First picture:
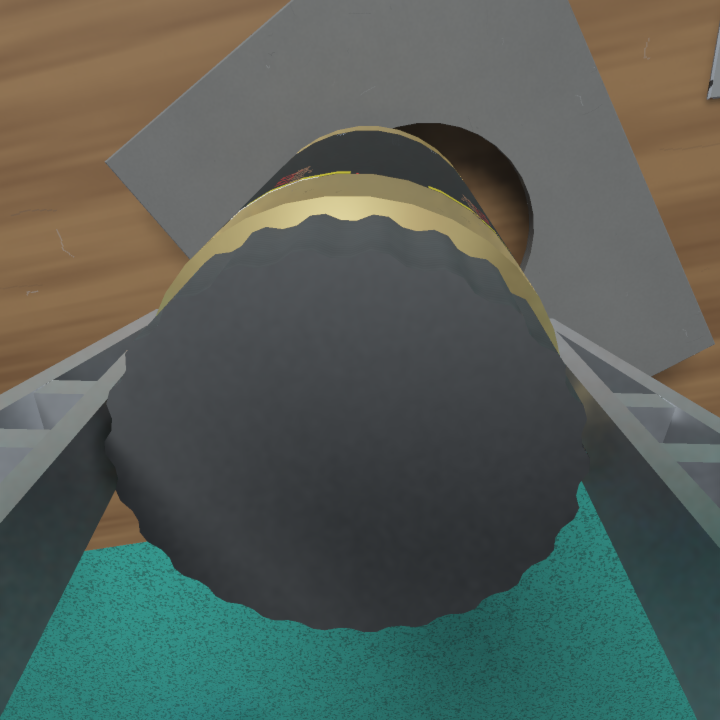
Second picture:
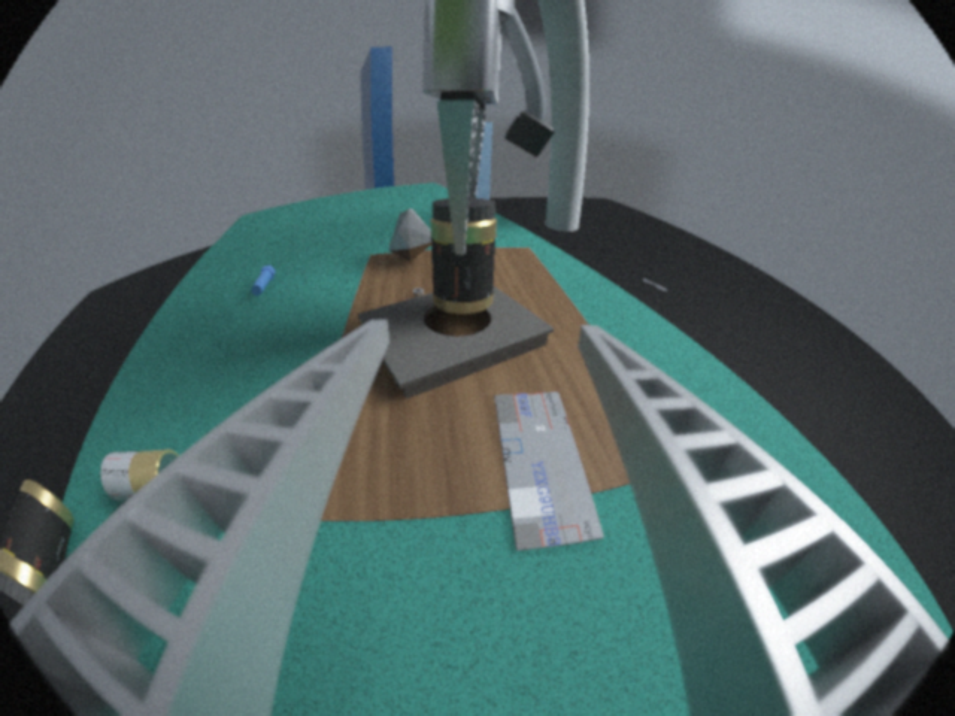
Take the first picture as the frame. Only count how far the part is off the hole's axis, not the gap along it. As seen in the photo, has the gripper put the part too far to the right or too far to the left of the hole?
It has put it too far to the left.

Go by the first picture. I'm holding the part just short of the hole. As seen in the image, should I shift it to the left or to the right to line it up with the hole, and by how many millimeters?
To the right, 13 mm

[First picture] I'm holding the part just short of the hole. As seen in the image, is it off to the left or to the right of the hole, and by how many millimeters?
To the left, 13 mm

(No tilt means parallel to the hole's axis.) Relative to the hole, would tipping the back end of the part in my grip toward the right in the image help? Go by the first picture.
Yes

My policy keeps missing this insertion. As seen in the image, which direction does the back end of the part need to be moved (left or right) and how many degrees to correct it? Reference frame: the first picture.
Right, 3 degrees

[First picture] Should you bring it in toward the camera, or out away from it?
Out away from it

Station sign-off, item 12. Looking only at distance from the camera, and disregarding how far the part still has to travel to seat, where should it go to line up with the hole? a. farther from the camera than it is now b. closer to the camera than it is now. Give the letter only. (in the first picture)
a

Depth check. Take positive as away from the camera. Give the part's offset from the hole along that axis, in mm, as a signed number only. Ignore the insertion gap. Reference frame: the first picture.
-7
